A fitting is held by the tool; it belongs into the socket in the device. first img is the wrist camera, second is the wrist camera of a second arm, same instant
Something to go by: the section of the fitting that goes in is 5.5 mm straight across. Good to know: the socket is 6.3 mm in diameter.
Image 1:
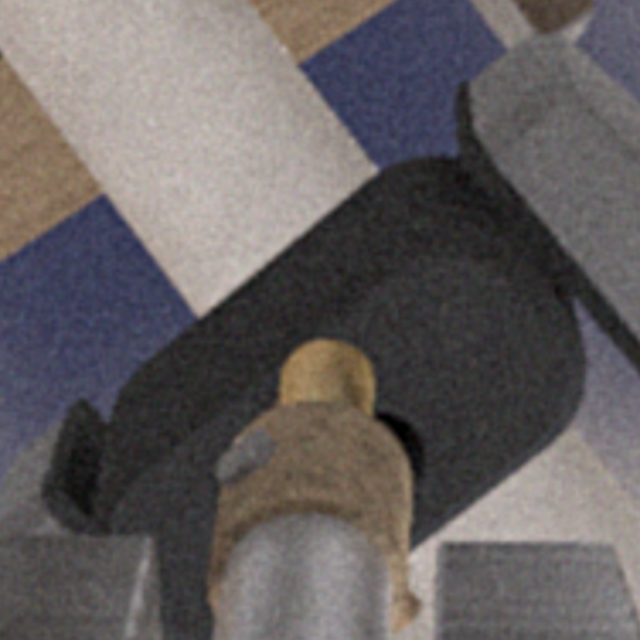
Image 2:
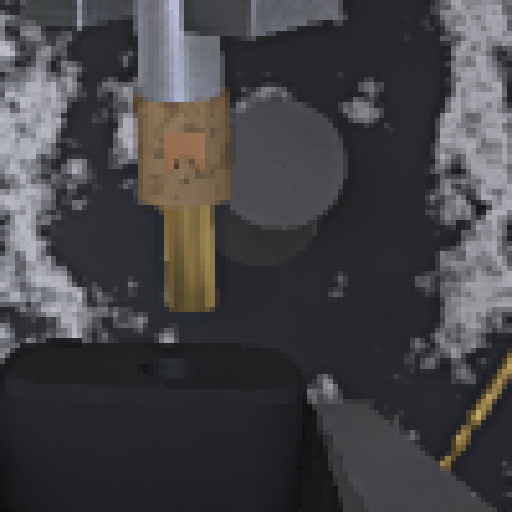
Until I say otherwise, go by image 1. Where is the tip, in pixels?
(328, 380)

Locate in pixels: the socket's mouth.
(375, 457)

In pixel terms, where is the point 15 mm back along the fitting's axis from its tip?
(315, 504)

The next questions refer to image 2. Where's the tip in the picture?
(192, 305)

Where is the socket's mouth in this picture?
(169, 368)

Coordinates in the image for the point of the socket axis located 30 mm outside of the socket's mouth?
(179, 88)

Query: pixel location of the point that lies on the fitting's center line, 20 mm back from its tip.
(183, 128)

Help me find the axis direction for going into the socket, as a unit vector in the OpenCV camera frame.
[-0.03, 0.95, 0.31]

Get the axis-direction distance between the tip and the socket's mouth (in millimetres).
4.8

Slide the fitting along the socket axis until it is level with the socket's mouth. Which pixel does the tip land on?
(190, 346)

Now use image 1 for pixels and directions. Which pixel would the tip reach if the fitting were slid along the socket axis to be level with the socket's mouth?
(328, 349)

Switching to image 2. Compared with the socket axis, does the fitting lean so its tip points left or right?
right

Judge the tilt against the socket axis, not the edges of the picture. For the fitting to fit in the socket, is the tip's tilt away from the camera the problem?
Yes

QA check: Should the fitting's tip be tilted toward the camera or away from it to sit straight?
The tip should be tilted 2° toward the camera.

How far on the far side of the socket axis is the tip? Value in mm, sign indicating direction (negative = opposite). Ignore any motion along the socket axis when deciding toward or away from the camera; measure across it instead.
7.4

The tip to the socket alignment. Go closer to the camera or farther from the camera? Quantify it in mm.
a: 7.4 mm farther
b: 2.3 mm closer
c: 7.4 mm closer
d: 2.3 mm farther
c
